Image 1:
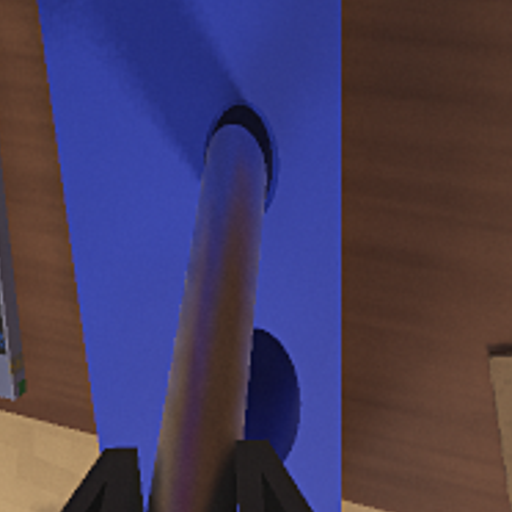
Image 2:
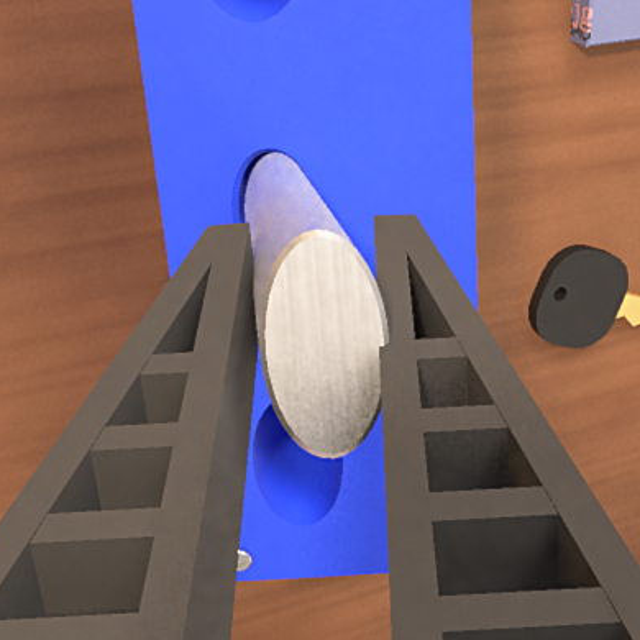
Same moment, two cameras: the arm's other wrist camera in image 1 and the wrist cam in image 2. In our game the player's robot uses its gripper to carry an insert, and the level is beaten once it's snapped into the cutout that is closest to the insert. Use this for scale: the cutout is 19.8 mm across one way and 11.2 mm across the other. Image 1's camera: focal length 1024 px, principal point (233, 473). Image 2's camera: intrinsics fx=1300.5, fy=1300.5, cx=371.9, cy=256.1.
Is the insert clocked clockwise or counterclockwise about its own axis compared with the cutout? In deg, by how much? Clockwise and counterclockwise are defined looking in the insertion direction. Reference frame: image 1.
0°

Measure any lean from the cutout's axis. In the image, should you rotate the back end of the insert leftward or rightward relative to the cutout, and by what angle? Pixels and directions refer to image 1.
Rightward, 5°

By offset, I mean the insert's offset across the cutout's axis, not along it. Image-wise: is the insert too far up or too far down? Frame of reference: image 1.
Too far down

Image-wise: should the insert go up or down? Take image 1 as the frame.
Up

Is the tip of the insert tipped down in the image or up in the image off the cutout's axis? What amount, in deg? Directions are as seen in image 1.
Up, 17°

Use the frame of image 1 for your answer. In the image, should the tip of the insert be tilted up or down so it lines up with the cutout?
down
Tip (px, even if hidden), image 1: (235, 173)
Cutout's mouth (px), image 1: (241, 164)
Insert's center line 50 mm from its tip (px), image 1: (210, 369)
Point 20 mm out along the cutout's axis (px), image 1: (245, 196)
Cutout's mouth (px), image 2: (273, 212)
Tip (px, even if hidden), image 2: (279, 214)
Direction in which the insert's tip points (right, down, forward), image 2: [-0.11, -0.14, 0.98]
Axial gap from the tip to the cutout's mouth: 2.9 mm
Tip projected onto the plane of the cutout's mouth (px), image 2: (280, 207)
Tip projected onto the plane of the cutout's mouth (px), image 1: (235, 169)
